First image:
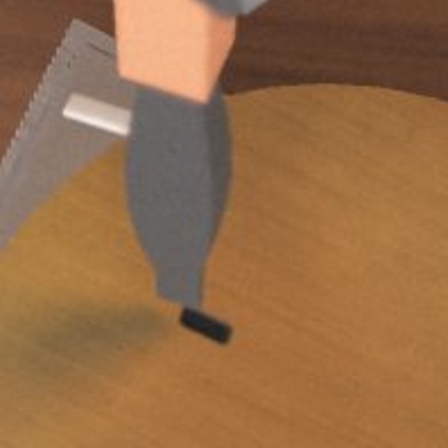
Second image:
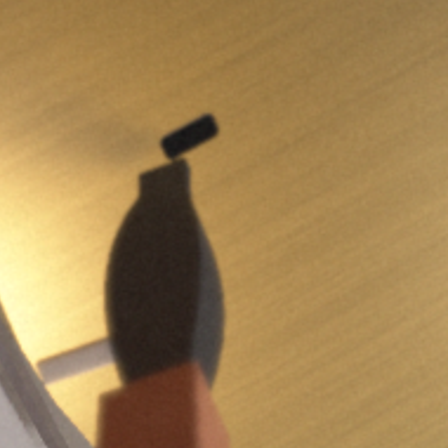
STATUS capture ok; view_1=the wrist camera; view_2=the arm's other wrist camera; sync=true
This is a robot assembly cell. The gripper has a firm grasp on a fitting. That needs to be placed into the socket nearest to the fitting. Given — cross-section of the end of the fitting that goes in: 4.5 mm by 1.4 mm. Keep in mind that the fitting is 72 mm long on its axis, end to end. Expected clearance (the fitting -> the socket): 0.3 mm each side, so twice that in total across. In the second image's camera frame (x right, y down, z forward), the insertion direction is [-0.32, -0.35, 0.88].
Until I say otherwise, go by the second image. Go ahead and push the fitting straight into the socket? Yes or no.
No. Swing the fitting's tail end 18 deg to the right and 8 deg toward the top of the picture, pivoting on its leading end. Move the fitting 4 mm to the right and 2 mm toward the top of the picture. Then push it straight in.
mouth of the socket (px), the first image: (205, 324)
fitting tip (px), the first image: (180, 298)
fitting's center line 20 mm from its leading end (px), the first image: (178, 193)
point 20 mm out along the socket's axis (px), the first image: (279, 256)
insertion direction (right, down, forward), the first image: [-0.29, 0.37, 0.88]
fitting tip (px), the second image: (164, 171)
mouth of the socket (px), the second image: (189, 136)
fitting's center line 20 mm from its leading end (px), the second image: (164, 276)
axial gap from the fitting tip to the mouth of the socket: 4 mm
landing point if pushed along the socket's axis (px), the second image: (151, 160)
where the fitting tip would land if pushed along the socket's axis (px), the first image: (168, 309)
